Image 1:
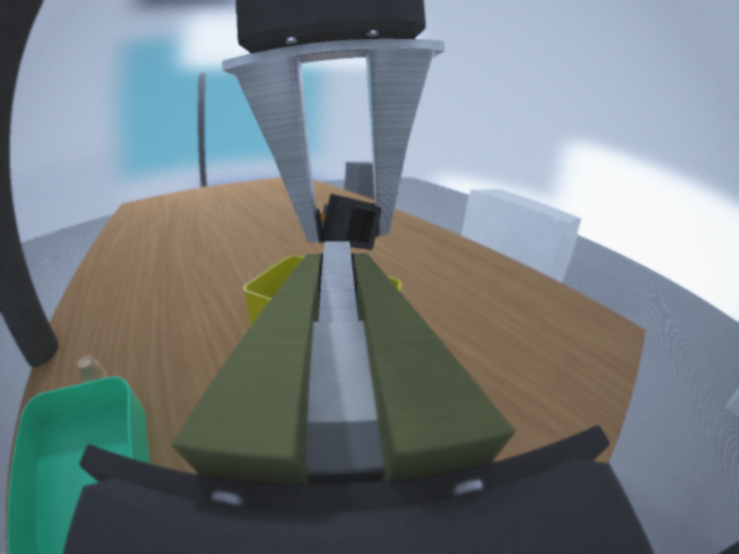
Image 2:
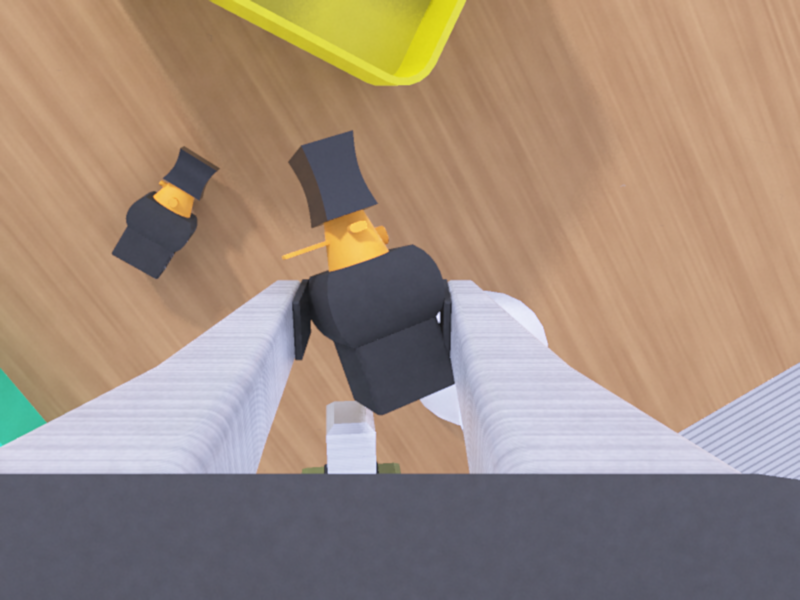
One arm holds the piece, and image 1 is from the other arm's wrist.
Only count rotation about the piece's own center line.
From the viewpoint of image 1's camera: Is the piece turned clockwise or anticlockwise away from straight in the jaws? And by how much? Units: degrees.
Clockwise, 19°
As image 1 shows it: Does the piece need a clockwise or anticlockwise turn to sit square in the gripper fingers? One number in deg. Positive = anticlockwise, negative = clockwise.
19
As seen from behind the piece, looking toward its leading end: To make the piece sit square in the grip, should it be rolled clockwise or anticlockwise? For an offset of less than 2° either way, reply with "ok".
Clockwise
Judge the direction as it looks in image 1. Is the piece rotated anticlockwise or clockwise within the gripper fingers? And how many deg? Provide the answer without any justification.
Clockwise, 19°
